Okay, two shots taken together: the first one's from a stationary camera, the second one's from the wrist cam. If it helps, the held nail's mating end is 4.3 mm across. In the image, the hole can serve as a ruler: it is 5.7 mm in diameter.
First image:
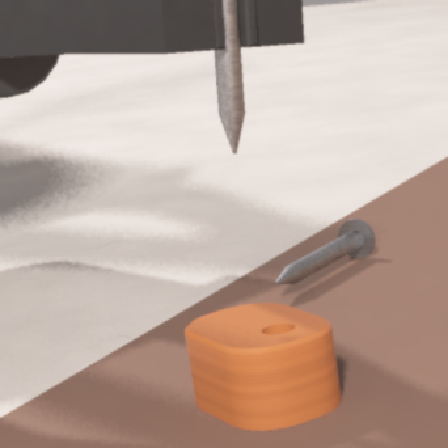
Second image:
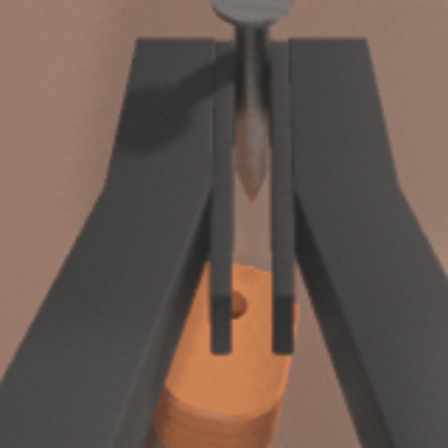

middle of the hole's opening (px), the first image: (278, 329)
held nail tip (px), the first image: (234, 153)
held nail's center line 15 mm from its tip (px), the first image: (228, 59)
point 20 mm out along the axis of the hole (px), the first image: (261, 211)
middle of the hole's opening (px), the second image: (229, 304)
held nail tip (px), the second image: (251, 200)
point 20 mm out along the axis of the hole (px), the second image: (240, 223)
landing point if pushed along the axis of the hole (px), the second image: (234, 324)
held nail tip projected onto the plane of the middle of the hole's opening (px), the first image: (260, 327)
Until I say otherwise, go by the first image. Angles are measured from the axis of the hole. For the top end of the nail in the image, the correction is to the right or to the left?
left
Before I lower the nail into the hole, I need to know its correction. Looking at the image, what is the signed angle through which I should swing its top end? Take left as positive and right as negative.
4°
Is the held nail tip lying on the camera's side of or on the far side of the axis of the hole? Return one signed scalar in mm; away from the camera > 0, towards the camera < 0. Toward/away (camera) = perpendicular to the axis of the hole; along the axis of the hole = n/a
2.4
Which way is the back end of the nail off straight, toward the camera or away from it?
Away from the camera, by 3°.
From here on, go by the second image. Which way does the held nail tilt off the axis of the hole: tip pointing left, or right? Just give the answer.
right
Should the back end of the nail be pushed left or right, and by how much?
Right, 5°
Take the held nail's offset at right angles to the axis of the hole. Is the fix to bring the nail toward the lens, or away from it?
Away from the lens, 3.6 mm.
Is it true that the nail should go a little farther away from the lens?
Yes
